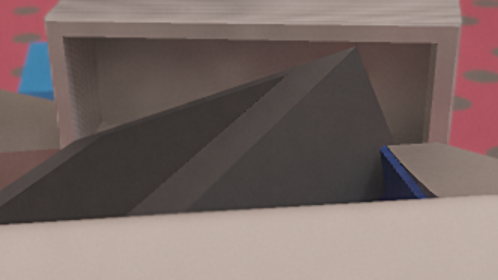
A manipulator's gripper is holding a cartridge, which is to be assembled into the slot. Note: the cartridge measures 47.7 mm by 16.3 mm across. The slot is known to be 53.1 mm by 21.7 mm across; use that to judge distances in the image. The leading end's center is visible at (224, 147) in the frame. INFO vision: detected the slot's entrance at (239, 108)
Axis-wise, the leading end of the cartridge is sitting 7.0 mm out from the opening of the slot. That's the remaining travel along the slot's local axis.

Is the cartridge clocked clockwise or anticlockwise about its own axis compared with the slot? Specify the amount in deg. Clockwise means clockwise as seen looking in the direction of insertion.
anticlockwise, 24.9°

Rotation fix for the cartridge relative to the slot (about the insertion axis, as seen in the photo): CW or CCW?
CW

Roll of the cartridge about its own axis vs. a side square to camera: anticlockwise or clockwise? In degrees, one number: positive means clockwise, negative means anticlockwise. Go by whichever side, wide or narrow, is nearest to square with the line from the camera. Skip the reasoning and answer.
22.7

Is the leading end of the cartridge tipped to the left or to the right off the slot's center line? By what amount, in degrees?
right, 15.0°

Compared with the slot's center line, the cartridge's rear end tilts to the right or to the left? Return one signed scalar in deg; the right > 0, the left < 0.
-15.0

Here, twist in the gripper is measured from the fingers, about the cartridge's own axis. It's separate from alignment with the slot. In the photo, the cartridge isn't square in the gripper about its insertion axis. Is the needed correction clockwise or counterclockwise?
Clockwise

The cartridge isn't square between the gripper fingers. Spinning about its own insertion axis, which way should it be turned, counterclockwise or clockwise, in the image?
clockwise

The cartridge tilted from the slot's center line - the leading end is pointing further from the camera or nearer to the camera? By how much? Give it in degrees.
further, 0.6°

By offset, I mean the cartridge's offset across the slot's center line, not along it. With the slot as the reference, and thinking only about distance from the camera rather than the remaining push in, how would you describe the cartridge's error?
Further from the camera than the target

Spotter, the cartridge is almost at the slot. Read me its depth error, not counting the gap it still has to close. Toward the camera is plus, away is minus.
-3.2 mm

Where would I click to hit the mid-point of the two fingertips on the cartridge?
(134, 194)

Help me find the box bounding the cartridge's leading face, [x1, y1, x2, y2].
[87, 56, 392, 219]

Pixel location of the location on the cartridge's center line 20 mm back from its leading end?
(160, 205)

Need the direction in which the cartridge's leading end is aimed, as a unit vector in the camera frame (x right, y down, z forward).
[0.52, -0.38, 0.77]

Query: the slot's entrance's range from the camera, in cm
13.4 cm

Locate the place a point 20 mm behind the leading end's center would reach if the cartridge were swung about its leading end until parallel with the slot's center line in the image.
(198, 223)

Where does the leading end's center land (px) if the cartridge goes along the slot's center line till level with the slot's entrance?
(232, 125)
